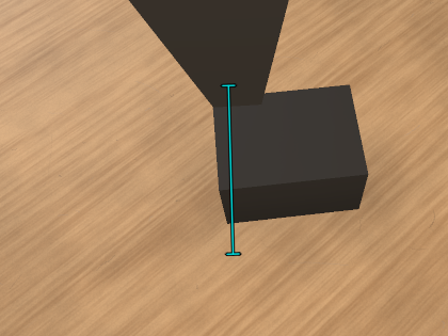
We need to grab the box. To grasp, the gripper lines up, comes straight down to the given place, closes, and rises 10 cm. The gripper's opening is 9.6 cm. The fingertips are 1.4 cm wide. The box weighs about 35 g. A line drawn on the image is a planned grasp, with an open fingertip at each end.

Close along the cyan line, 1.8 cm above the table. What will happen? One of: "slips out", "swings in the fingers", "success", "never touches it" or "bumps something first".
success
